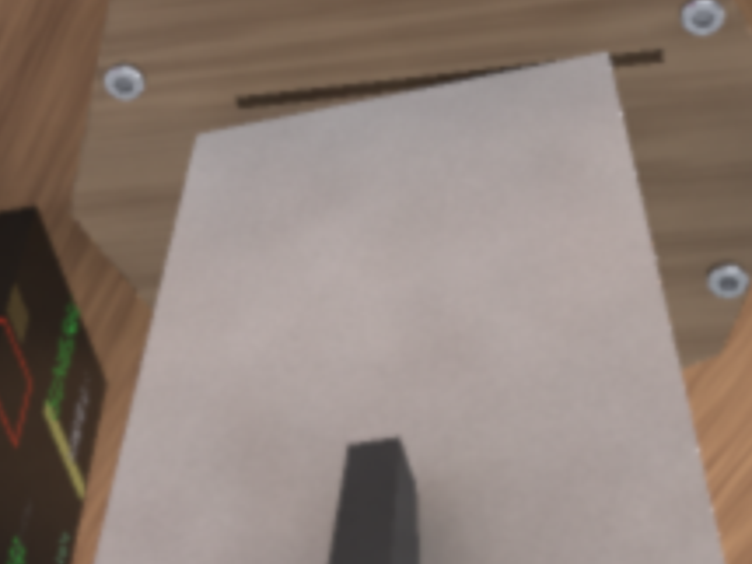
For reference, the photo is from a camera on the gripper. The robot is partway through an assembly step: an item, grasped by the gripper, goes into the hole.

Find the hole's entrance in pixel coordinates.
(444, 80)
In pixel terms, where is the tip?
(397, 96)
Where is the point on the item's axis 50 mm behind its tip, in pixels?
(392, 341)
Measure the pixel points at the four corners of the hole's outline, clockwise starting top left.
(237, 96), (659, 49), (661, 62), (240, 109)
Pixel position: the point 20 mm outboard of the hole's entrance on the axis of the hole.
(450, 178)
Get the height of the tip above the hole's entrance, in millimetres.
3 mm
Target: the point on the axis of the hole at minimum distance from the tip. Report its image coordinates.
(445, 92)
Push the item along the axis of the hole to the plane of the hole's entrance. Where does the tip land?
(397, 84)
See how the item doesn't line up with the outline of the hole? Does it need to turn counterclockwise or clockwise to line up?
clockwise
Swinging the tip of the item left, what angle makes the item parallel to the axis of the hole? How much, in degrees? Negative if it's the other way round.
1
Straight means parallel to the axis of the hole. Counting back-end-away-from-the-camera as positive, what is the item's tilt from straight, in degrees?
-7 degrees
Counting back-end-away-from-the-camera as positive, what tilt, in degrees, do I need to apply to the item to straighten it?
7 degrees
